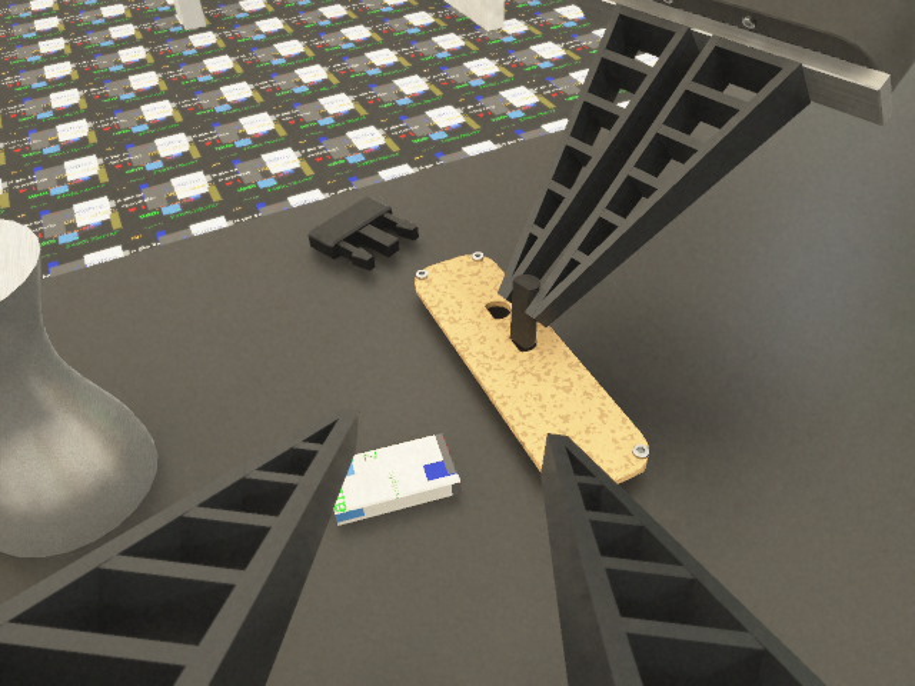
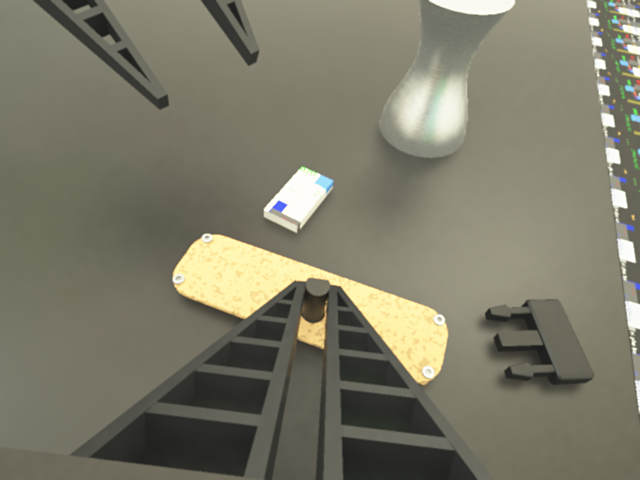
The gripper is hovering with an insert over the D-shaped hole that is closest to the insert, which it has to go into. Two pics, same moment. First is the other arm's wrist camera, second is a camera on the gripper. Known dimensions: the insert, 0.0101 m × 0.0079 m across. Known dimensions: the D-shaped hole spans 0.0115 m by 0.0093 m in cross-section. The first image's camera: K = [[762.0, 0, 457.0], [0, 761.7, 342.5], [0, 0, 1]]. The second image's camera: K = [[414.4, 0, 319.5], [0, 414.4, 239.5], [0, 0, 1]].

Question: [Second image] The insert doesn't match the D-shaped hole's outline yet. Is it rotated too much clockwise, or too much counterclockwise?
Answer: It's rotated too much counterclockwise.

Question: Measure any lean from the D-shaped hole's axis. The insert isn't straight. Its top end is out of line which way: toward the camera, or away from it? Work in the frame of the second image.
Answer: toward
